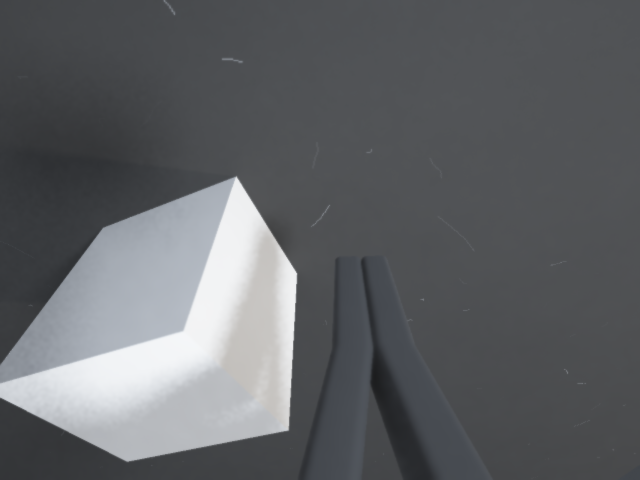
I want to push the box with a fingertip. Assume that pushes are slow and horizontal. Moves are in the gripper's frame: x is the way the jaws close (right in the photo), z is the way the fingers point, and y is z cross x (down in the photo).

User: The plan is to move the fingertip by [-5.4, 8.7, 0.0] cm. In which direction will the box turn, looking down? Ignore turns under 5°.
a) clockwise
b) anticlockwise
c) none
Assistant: a
